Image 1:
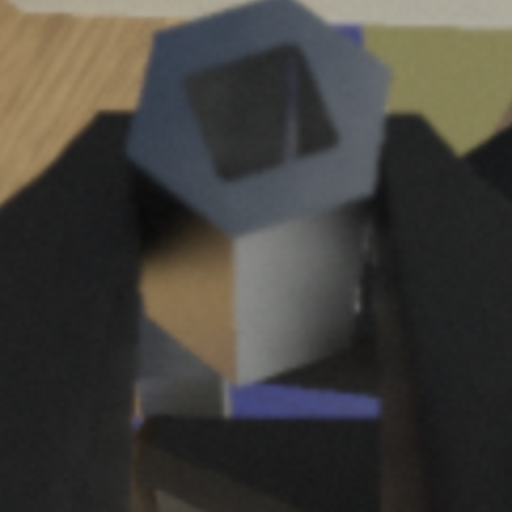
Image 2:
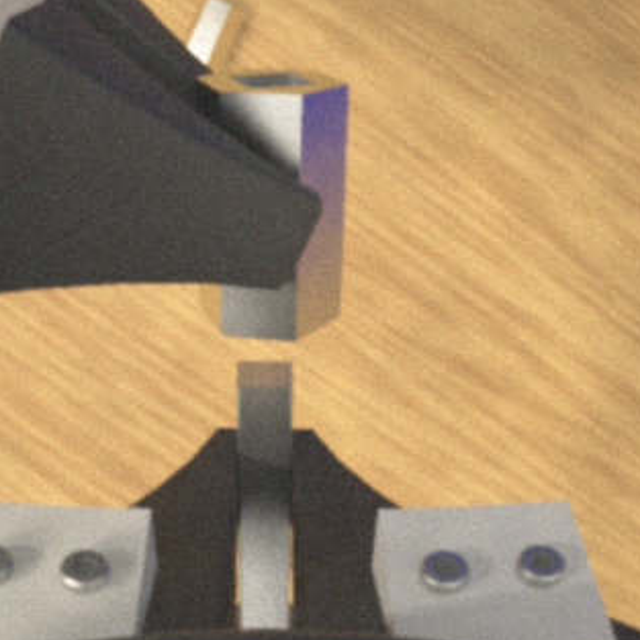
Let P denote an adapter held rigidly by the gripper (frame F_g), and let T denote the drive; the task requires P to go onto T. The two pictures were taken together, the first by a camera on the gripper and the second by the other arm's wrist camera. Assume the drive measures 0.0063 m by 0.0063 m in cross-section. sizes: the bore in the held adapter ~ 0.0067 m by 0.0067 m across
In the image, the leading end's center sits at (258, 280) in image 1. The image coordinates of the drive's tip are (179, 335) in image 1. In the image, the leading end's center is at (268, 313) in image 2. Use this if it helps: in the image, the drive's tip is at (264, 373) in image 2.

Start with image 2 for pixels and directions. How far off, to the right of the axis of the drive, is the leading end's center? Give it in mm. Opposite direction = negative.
0.4
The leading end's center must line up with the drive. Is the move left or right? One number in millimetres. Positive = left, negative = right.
0.4
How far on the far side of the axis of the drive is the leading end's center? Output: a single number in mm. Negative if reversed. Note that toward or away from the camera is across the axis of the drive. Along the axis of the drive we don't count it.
-5.4
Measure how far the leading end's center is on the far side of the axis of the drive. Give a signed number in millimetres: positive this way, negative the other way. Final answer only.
-5.4
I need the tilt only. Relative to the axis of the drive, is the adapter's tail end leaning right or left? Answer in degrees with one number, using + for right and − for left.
1
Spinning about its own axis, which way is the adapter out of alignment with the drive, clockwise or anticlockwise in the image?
It's out anticlockwise.
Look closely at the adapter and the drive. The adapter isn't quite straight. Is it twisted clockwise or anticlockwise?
anticlockwise
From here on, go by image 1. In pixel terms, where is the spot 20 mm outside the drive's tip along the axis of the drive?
(166, 225)
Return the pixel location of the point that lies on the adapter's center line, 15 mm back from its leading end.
(259, 185)
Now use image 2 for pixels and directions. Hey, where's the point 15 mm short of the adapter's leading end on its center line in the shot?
(270, 175)
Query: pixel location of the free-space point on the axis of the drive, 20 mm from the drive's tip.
(265, 205)
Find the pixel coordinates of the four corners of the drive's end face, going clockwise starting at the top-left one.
(237, 360), (292, 360), (293, 386), (236, 386)
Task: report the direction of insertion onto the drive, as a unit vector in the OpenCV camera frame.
[0.00, 0.95, 0.30]
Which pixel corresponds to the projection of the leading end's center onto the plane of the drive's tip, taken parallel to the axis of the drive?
(268, 396)
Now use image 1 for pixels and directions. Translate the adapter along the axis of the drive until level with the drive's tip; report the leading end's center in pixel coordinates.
(258, 331)
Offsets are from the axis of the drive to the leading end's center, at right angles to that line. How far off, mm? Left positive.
-5.4 mm
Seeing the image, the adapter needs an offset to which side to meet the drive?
The left
